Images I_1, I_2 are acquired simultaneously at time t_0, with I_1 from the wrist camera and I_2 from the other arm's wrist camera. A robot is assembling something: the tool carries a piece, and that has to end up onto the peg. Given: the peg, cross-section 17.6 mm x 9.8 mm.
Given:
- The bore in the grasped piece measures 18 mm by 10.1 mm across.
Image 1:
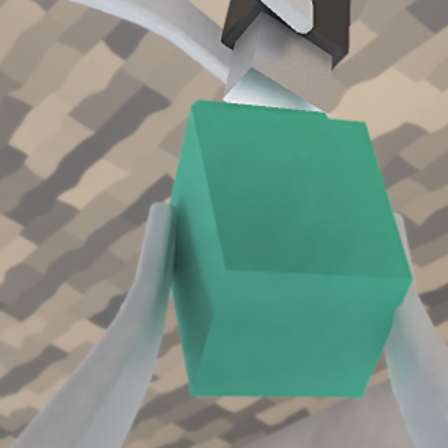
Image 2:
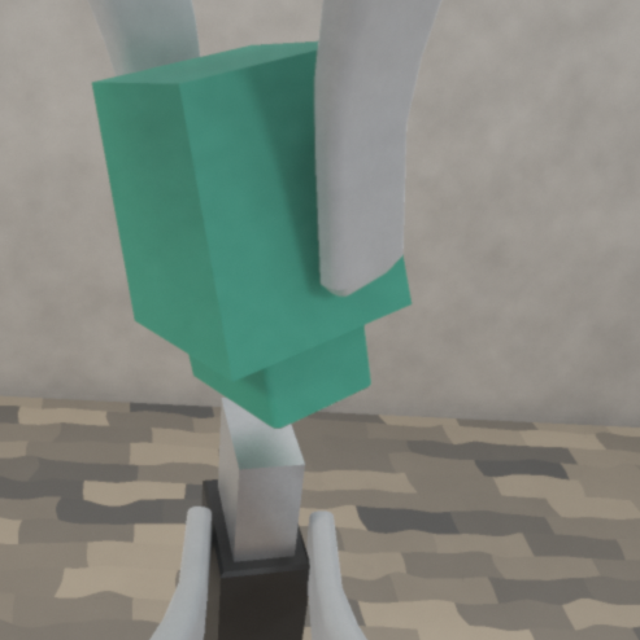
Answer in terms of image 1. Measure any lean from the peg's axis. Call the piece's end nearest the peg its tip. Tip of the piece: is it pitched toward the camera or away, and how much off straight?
Away, 5°
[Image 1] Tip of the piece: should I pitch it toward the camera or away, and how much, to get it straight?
Toward, 5°
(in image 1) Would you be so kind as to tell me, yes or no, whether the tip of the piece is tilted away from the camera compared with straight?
Yes
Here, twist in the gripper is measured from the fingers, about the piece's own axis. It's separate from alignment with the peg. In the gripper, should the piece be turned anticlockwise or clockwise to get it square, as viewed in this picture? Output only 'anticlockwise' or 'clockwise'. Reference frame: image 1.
anticlockwise
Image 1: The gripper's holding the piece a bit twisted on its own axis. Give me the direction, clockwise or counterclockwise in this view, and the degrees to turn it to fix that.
Counterclockwise, 11°
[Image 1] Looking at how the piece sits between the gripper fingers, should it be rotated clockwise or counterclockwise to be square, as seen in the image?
Counterclockwise
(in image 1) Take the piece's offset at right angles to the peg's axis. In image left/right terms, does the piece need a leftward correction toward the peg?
No
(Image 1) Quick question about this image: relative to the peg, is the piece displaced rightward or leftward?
It's displaced leftward.
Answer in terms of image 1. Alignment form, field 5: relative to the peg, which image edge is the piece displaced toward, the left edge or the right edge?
Left edge
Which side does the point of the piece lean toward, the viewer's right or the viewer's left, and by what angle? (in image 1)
The viewer's left, 14°
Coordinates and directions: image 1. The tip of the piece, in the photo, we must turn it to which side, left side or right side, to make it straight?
right
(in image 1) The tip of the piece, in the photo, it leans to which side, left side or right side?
left
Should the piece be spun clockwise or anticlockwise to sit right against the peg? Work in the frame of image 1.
clockwise
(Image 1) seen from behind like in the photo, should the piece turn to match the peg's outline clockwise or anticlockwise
clockwise
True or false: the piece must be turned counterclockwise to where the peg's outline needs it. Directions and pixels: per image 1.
False
